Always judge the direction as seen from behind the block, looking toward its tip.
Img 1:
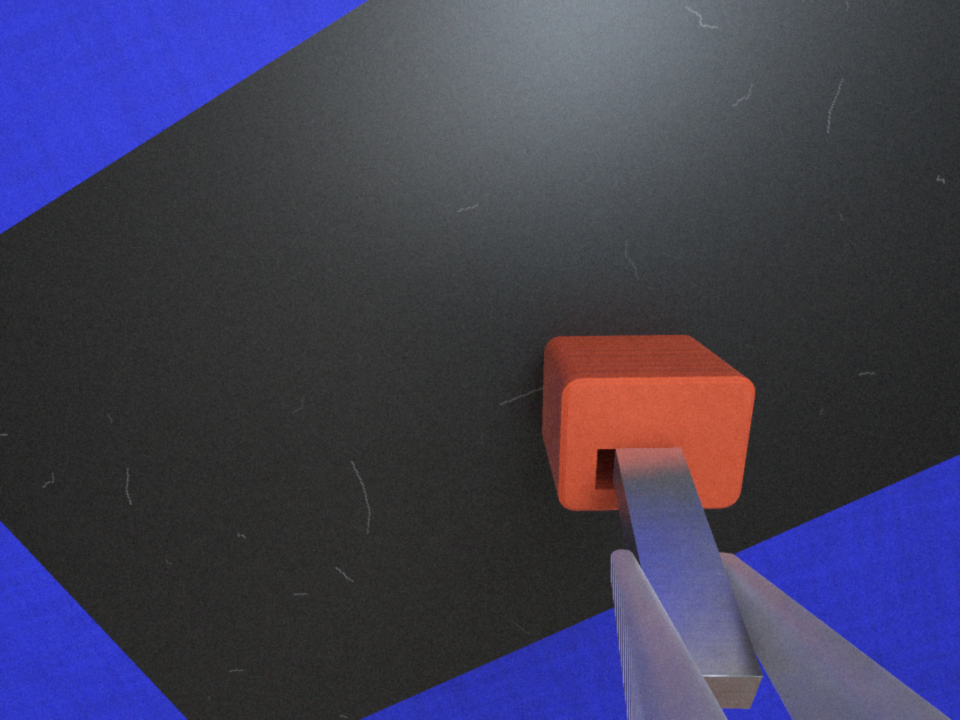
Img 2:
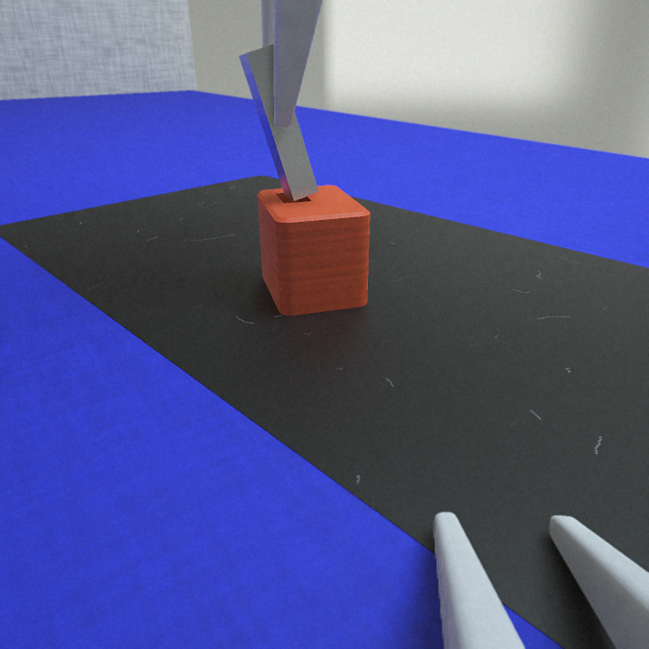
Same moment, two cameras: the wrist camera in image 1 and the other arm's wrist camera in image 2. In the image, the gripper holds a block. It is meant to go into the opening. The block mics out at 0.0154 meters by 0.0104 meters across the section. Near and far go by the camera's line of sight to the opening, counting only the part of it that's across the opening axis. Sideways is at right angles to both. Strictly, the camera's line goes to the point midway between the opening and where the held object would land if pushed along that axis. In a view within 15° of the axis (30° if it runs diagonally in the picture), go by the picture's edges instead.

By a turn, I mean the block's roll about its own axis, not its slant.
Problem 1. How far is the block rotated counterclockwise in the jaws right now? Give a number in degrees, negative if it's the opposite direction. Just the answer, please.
2
